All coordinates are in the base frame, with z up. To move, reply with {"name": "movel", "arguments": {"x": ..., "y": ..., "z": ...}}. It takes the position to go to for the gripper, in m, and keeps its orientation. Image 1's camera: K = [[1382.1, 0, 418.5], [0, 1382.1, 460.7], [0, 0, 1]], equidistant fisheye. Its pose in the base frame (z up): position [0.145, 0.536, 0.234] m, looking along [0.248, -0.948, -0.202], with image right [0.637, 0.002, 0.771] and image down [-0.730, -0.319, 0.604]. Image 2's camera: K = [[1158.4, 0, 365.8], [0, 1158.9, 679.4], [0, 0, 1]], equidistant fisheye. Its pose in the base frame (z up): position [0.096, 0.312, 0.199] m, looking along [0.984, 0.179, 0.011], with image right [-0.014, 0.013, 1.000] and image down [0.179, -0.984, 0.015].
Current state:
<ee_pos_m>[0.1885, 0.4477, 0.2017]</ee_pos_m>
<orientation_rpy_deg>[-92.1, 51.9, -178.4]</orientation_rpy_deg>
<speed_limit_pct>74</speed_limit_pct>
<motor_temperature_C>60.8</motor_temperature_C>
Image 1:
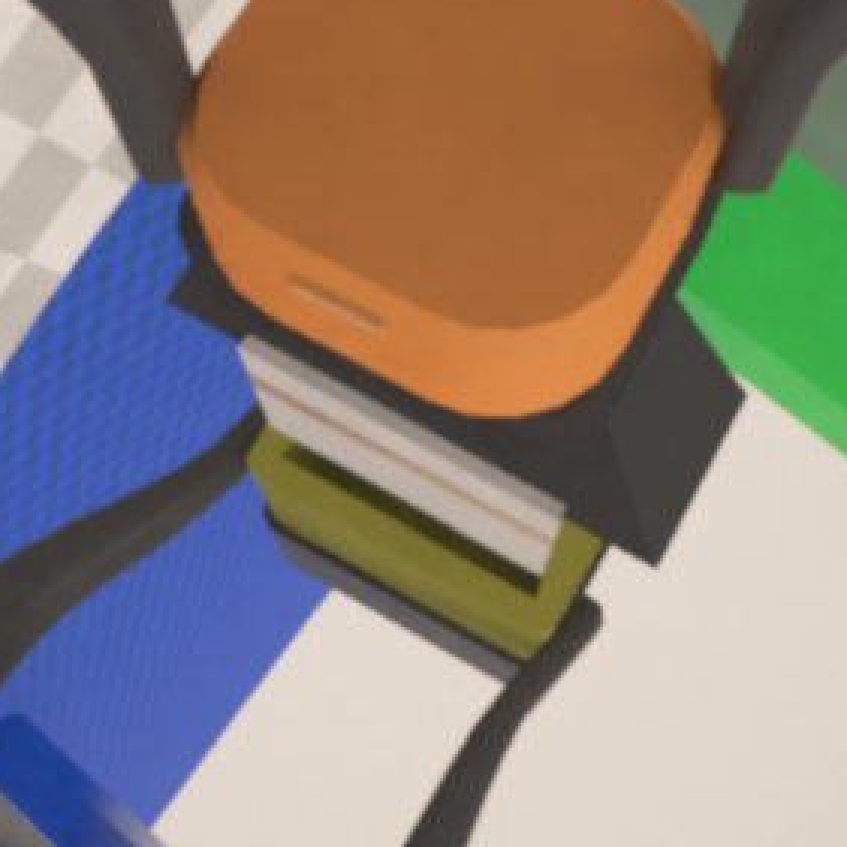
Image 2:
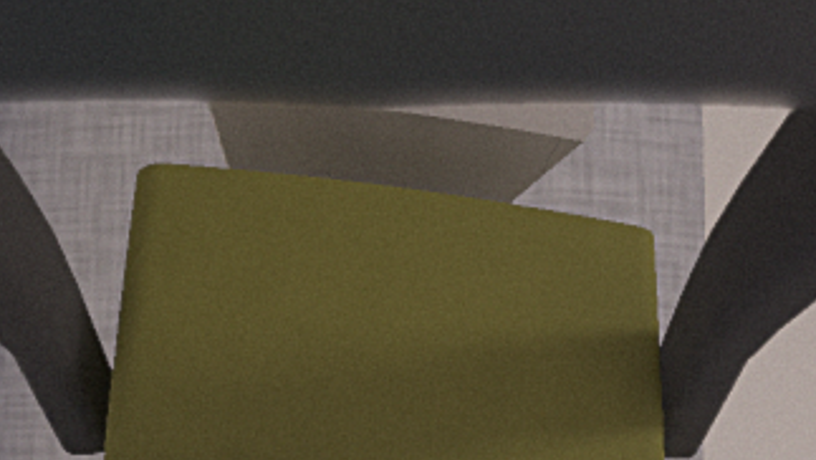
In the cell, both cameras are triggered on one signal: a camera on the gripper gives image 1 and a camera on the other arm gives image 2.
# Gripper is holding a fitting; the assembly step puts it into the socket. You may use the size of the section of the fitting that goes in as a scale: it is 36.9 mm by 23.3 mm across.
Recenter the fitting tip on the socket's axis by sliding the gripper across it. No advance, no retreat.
{"name": "movel", "arguments": {"x": 0.1884, "y": 0.4477, "z": 0.2019}}
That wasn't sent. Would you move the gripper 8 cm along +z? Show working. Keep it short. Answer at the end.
Now at [0.1885, 0.4477, 0.2017]
Move by [0.0000, 0.0000, 0.0800]
x: 0.1885 + 0.0000 = 0.1885
y: 0.4477 + 0.0000 = 0.4477
z: 0.2017 + 0.0800 = 0.2817
Final answer: {"name": "movel", "arguments": {"x": 0.1885, "y": 0.4477, "z": 0.2817}}
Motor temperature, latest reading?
60.8 C
